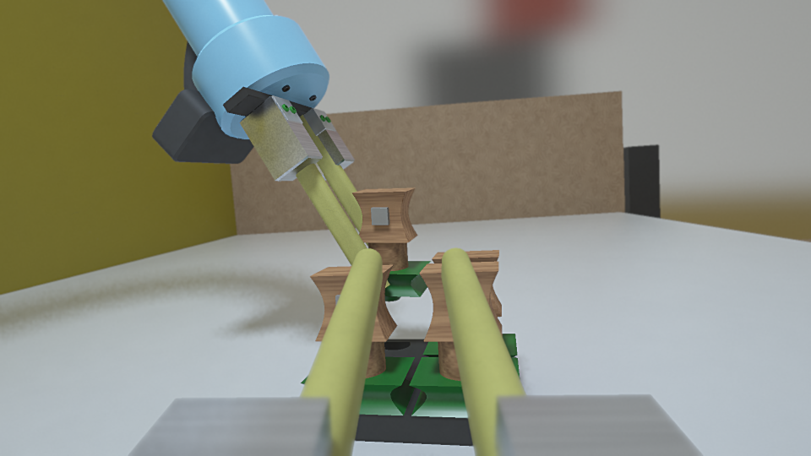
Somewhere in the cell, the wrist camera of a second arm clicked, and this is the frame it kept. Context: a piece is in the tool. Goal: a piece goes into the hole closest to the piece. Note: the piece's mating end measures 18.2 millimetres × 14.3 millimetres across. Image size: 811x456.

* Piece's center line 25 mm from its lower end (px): [388, 259]
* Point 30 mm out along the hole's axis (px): [392, 297]
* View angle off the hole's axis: 70.8°
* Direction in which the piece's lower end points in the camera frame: [0.05, 0.99, 0.16]
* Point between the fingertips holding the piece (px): [390, 283]

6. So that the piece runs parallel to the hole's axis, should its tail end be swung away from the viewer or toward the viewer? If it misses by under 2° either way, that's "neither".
Away
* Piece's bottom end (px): [390, 298]
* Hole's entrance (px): [395, 344]

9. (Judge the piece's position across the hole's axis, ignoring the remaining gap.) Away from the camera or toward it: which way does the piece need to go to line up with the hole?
toward

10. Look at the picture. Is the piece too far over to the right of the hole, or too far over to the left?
left

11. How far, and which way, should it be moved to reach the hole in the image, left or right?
1 mm right
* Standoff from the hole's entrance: 29 mm
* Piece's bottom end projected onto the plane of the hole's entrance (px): [394, 343]
